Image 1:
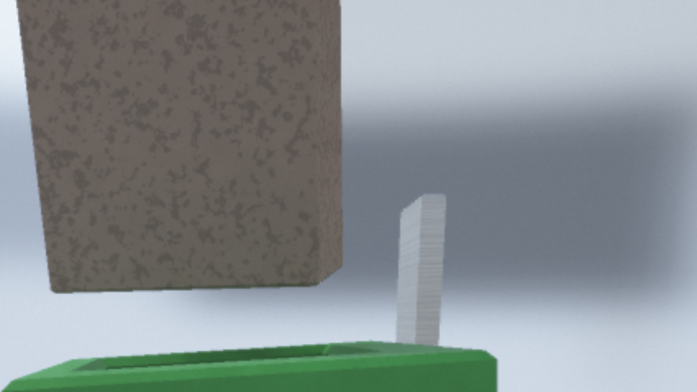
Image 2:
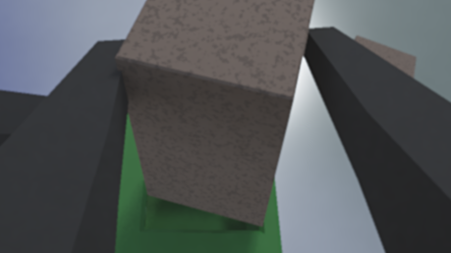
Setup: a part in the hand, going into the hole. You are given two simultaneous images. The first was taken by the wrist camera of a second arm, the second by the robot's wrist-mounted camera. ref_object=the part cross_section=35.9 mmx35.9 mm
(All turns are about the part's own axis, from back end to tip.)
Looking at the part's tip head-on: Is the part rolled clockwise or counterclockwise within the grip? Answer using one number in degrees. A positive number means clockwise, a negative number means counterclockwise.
-21
